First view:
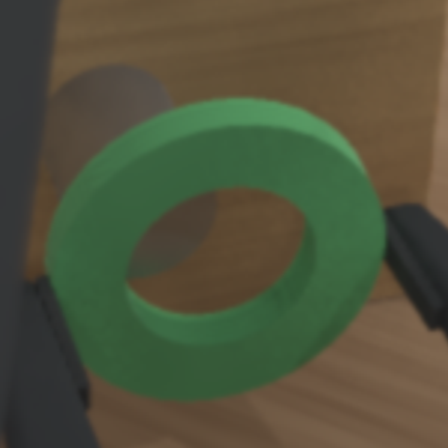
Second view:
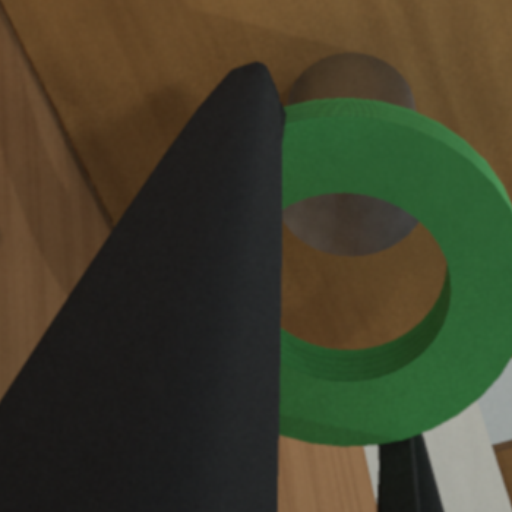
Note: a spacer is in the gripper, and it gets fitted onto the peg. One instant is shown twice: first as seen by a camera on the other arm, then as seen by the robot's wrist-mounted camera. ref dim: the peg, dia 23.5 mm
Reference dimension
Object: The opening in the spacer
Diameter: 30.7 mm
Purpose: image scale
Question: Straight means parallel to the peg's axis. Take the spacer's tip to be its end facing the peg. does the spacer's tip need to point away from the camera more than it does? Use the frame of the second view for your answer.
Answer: no

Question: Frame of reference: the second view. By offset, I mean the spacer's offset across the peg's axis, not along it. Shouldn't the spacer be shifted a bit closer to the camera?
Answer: Yes

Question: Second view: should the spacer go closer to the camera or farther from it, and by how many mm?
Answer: closer to the camera, 11.2 mm

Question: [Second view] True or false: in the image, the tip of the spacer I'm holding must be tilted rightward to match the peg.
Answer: False
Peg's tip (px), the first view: (146, 218)
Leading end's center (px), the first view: (212, 238)
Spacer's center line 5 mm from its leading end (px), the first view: (219, 258)
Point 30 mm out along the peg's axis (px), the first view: (201, 344)
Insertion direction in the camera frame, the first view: [-0.34, -0.41, 0.85]
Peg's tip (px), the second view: (351, 189)
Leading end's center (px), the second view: (345, 262)
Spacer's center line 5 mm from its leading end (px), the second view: (344, 281)
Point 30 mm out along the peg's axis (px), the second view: (352, 327)
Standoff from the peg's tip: 2.2 mm
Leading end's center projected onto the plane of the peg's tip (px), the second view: (345, 253)
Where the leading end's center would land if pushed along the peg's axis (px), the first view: (208, 230)

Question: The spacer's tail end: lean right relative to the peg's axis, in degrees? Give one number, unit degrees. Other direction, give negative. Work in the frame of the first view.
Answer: -4

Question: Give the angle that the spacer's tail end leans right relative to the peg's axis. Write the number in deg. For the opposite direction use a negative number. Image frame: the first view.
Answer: -4
